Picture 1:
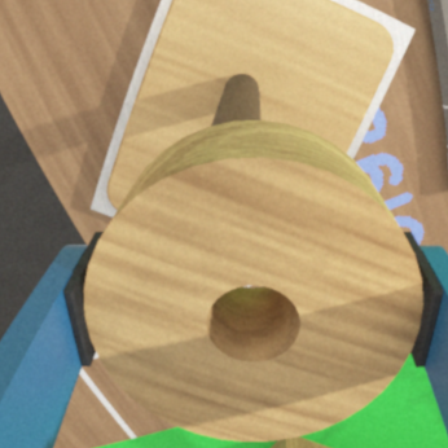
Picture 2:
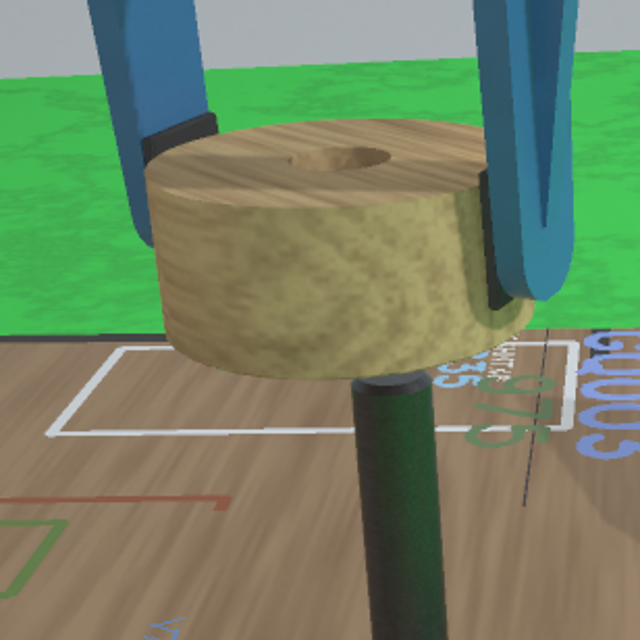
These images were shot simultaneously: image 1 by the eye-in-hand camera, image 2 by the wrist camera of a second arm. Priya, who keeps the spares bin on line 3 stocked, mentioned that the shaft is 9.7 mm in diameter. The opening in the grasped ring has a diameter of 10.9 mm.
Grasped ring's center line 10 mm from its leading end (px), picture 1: (253, 291)
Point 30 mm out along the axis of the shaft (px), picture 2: (372, 124)
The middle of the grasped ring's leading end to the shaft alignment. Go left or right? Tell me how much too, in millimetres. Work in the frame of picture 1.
4 mm left
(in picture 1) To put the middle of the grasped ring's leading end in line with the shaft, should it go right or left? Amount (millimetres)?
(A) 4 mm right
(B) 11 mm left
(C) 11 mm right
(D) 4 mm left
D
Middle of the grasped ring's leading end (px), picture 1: (253, 255)
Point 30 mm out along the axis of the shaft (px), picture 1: (222, 238)
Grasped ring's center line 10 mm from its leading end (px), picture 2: (345, 228)
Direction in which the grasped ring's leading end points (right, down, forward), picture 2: [0.01, 0.92, 0.39]
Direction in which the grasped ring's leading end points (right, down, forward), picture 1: [0.01, -0.41, 0.91]
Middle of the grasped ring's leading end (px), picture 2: (352, 315)
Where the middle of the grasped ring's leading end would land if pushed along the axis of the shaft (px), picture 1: (253, 224)
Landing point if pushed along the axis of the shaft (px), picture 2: (360, 411)
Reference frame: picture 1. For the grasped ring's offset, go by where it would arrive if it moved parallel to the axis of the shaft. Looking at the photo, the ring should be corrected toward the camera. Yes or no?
Yes
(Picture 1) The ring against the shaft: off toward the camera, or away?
away
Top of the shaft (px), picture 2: (390, 373)
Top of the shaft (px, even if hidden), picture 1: (232, 156)
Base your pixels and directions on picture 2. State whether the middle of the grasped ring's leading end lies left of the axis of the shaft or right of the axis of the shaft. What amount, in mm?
4 mm left
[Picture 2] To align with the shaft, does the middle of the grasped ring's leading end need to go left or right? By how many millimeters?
4 mm right
